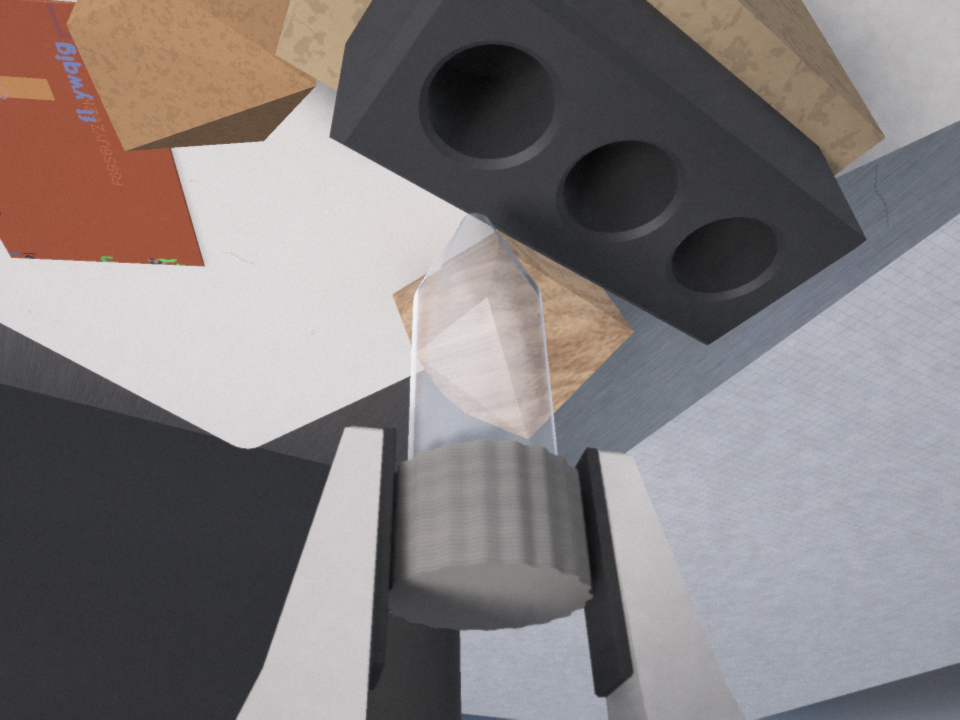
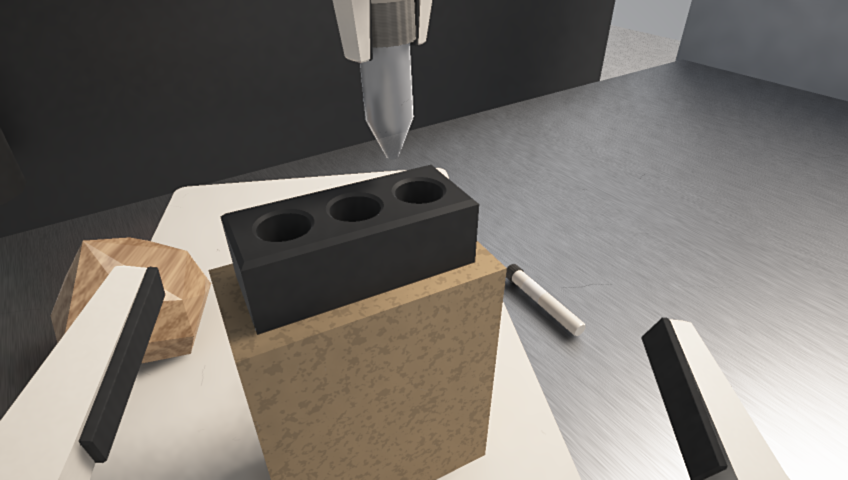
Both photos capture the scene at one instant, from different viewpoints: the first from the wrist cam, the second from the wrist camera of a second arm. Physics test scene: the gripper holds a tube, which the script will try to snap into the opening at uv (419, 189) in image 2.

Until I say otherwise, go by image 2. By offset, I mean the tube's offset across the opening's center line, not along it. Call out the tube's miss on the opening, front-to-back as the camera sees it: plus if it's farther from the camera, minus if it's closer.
+7.6 mm
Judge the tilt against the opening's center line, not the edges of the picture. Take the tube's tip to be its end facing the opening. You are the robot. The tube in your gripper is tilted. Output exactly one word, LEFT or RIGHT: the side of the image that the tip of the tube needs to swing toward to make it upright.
LEFT
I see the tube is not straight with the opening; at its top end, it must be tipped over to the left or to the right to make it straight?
It must be tipped to the right.
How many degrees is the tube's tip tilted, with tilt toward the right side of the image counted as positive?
2°
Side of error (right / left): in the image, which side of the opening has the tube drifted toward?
Left
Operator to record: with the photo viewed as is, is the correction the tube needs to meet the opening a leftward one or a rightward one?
Rightward
